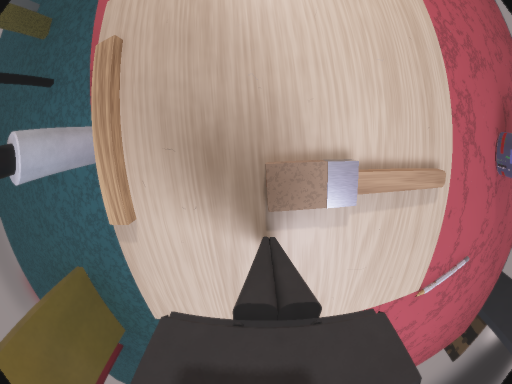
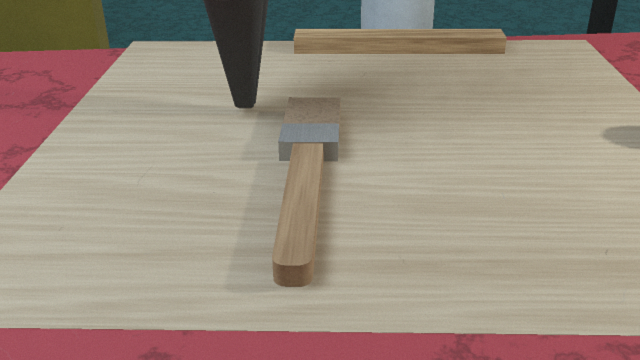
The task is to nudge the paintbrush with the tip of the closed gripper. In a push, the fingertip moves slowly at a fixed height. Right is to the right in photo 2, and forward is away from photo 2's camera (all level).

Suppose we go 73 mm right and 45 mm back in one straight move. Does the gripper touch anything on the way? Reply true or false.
true
